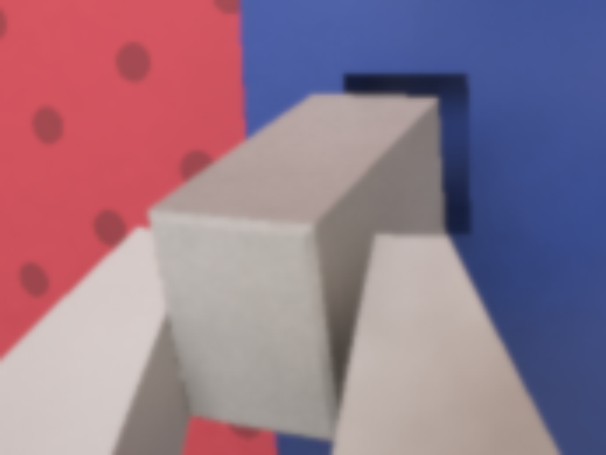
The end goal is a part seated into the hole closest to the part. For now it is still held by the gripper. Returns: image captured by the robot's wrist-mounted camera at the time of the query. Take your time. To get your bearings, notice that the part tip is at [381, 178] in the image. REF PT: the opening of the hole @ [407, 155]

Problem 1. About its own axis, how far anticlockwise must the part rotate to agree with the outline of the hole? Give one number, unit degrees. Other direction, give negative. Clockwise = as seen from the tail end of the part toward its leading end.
0

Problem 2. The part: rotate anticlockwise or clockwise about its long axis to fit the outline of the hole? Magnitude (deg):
0°

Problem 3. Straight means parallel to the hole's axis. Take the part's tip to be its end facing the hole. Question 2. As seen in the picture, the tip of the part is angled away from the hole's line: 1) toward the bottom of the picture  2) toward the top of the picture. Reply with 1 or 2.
2

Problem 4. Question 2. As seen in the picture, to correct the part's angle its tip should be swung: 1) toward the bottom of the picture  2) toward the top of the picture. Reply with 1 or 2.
1

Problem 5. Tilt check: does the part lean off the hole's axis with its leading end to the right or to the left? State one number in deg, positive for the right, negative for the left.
9

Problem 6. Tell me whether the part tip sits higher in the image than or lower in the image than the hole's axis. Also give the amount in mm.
0 mm

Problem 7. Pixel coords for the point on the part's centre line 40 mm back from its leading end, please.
[241, 333]

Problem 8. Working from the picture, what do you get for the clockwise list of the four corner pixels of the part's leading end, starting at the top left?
[321, 98], [434, 102], [441, 255], [334, 246]

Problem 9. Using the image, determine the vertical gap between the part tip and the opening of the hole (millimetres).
13 mm

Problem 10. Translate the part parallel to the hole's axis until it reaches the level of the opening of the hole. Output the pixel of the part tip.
[397, 156]

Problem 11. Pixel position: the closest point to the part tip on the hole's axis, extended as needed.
[392, 177]

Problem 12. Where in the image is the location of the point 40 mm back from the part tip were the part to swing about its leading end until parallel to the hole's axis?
[302, 290]
